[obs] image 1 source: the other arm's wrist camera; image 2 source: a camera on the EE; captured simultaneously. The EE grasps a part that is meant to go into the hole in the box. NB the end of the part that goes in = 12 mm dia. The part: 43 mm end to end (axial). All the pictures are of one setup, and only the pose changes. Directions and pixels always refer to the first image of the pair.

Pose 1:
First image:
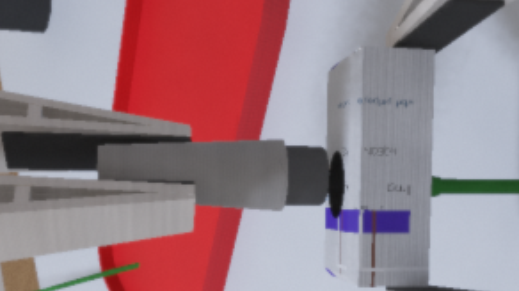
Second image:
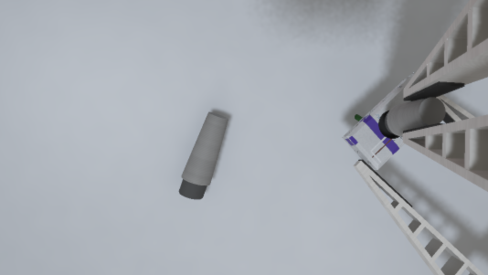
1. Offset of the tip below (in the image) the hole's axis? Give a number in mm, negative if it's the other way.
-1.6
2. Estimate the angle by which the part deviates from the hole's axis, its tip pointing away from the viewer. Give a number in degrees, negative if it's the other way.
0
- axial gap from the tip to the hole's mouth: 2.9 mm

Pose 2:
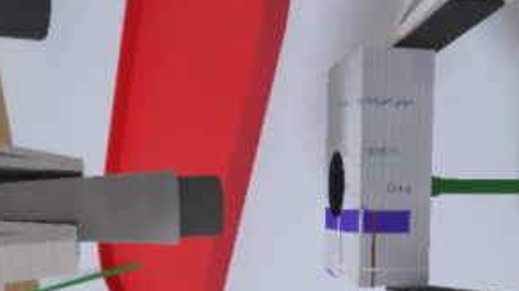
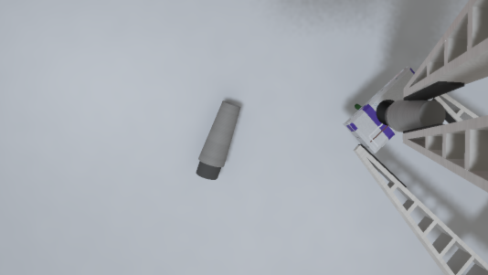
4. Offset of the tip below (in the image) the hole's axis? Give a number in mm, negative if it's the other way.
4.5
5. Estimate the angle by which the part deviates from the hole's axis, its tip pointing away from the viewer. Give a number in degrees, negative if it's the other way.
3
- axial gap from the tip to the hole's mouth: 23.6 mm

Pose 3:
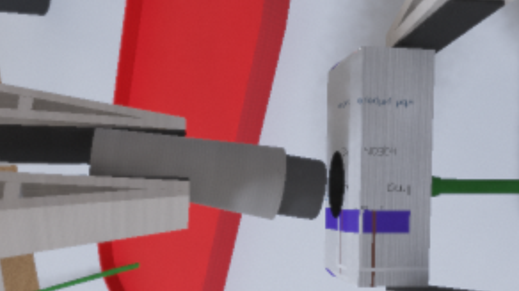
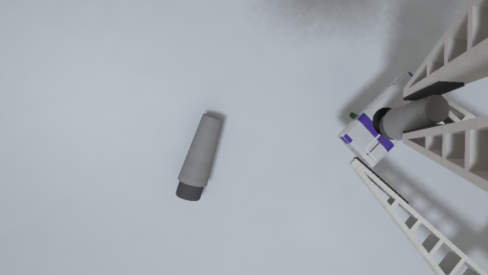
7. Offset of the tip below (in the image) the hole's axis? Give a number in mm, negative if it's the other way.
1.2
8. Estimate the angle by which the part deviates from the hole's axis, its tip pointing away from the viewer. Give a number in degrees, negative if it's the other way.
1
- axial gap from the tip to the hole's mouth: 4.3 mm
